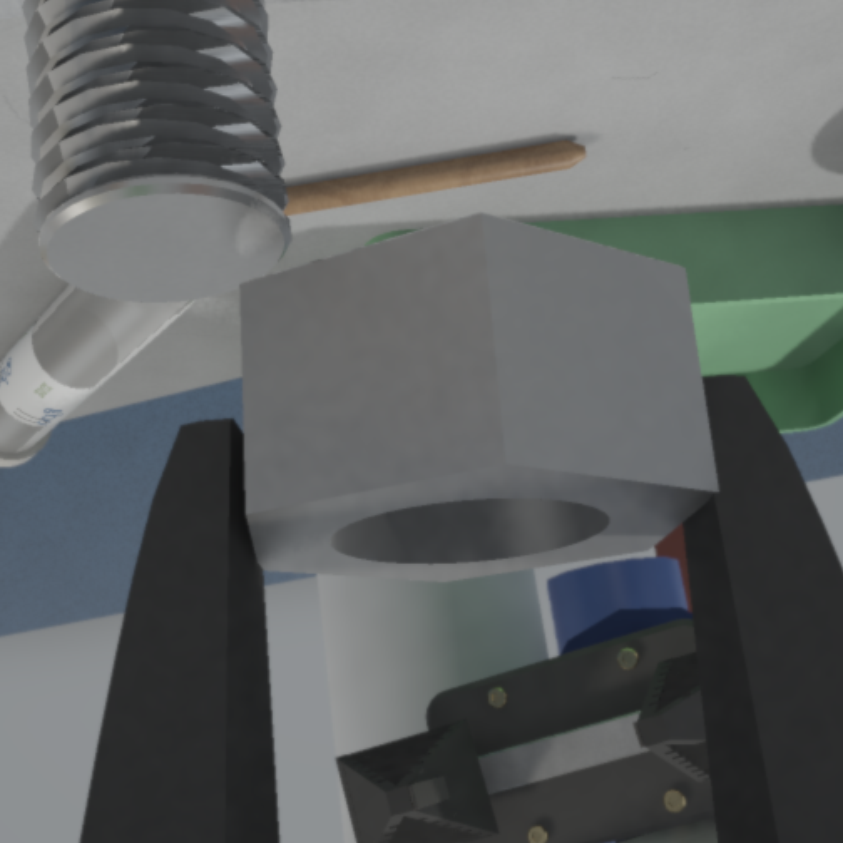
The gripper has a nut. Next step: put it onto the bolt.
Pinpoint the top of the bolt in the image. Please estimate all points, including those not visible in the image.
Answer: (167, 253)
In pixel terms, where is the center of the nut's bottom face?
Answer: (451, 324)
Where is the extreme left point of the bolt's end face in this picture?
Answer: (50, 266)
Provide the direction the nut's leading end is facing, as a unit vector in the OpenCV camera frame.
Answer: [-0.06, -0.95, 0.30]
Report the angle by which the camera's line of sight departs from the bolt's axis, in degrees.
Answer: 63°
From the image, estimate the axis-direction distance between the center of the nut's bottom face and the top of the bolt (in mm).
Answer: 8.8 mm
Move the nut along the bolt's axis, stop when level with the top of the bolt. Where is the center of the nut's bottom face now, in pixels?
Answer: (437, 240)
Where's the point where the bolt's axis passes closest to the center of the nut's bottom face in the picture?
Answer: (175, 340)
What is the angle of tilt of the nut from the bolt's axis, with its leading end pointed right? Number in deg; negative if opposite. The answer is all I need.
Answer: +4
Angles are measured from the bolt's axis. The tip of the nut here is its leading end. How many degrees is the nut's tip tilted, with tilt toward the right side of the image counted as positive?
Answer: 4°
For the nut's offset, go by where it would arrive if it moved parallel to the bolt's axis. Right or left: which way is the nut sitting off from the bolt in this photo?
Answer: right
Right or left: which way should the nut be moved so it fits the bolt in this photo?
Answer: left
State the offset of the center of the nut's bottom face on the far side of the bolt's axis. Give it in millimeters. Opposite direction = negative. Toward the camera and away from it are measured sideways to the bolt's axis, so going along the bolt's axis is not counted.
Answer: +3.8
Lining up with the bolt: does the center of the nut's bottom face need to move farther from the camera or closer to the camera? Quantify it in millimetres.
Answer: closer, 3.8 mm
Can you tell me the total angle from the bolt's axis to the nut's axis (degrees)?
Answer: 4°
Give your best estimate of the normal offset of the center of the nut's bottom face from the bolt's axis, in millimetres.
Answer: 25.8 mm
